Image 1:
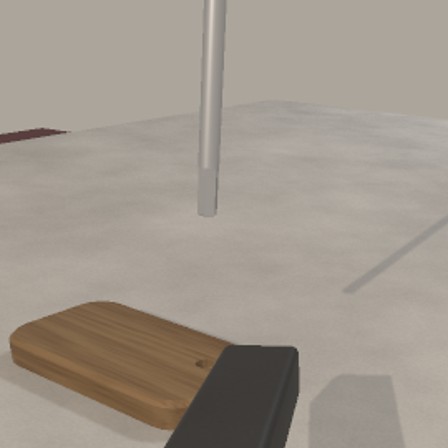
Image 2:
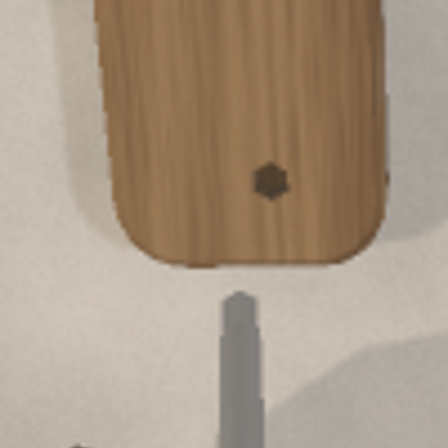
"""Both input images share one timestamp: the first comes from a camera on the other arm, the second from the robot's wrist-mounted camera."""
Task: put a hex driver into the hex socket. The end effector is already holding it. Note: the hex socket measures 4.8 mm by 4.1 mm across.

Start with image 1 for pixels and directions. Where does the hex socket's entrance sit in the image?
(204,363)
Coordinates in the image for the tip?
(206,214)
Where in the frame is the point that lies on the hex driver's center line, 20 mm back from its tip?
(210,117)
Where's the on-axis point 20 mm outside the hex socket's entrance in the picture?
(201,284)
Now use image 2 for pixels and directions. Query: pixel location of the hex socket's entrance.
(270,181)
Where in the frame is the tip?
(240,308)
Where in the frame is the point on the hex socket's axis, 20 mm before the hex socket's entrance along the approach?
(255,236)
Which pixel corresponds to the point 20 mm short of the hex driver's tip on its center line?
(240,379)
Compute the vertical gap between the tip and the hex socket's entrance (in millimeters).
36.5
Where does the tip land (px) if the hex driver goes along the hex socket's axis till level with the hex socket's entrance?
(270,200)
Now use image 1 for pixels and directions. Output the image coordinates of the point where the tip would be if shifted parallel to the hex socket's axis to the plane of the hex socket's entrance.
(211,366)
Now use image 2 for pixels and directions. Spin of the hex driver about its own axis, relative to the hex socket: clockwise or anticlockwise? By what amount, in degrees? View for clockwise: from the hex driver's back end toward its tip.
Hard to tell from this view: somewhere between 23 degrees clockwise and 7 degrees anticlockwise. A closer look or another angle would help.
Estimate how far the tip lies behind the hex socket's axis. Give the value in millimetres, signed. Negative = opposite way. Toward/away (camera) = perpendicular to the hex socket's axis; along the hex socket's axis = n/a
+2.2
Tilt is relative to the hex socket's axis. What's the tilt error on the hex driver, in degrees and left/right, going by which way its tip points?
5° left
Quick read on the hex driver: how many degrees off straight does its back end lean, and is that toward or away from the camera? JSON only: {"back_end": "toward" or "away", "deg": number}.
{"back_end": "toward", "deg": 2}
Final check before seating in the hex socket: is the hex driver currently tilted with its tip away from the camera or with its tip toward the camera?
It is tilted with its tip 2° away from the camera.
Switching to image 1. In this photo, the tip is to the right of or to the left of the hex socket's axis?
right
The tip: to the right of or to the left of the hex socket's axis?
right
